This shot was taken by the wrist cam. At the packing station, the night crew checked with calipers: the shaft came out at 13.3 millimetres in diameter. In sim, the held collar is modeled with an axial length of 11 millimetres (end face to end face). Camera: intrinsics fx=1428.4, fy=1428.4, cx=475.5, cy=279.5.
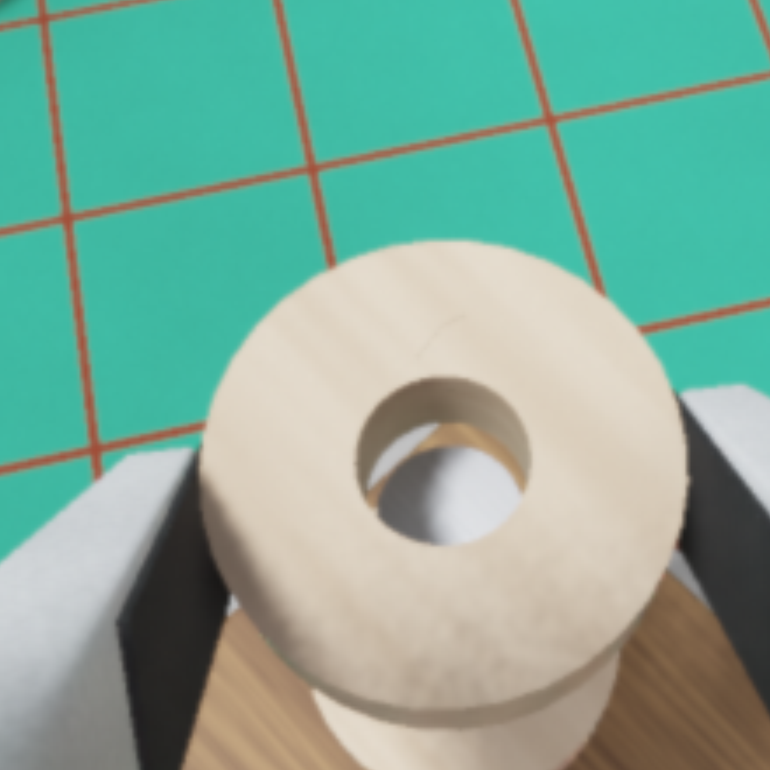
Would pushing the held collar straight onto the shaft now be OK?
Yes. It's lined up and straight, so slide it straight on.
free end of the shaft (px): [449, 516]
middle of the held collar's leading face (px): [447, 499]
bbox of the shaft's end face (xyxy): [375, 446, 523, 589]
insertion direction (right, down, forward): [0.01, 0.43, 0.90]
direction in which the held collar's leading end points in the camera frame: [0.01, 0.43, 0.90]
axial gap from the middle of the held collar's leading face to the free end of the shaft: 5.7 mm
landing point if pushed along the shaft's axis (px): [449, 518]
